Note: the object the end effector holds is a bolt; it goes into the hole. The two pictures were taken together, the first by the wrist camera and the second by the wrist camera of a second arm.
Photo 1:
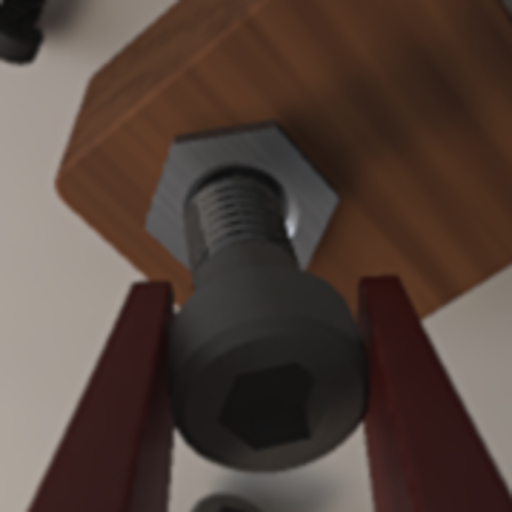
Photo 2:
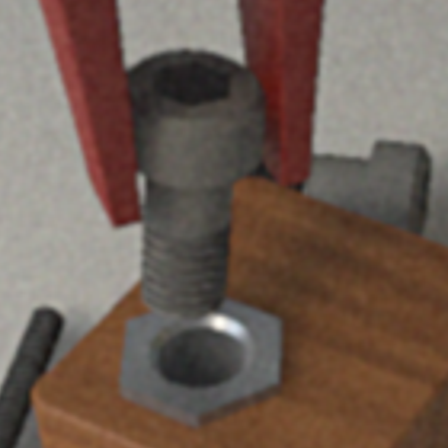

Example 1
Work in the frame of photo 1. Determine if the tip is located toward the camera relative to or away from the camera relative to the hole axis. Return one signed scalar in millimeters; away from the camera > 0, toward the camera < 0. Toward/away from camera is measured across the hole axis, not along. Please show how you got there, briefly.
Photo 1: tip at (233, 220), hole at (240, 213)
Photo 2: tip at (184, 294), hole at (201, 351)
Let g be the gap along the axis, d the offset away from photo 1's camera, and s the offset to the right in photo 1
s ≈ -1.1 mm
In photo 1 it looks 1.0 mm out along the axis: 0.51 g + 0.86 d + 0.01 s = 1.0
In photo 2 it looks 10.6 mm out along the axis: 0.72 g - 0.68 d + 0.13 s = 10.6
Solving: g = 10.3 mm, d = -4.9 mm
Answer: -4.9
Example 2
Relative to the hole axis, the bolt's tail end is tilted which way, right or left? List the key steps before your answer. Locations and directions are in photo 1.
Tip at (233, 220)
30 mm back along its center line: (259, 334)
If it were straight, that would be at (230, 338)
The difference has a component of 28.3 px right
At about 7.59 px/mm, that's 28.3 / 7.59 = 3.7 mm
Its tail end leans asin(3.7 / 30) = 7° that way, so its tip points left
Answer: Right
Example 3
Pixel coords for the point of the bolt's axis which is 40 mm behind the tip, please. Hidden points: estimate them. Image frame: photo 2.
(191, 108)
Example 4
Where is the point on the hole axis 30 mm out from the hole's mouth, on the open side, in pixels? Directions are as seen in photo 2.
(187, 225)
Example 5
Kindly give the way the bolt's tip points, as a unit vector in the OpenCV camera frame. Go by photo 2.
[-0.11, 0.71, 0.70]
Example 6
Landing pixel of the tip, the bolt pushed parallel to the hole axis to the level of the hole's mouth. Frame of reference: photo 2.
(188, 335)
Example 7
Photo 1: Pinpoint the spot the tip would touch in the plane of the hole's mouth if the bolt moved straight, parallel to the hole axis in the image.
(234, 188)
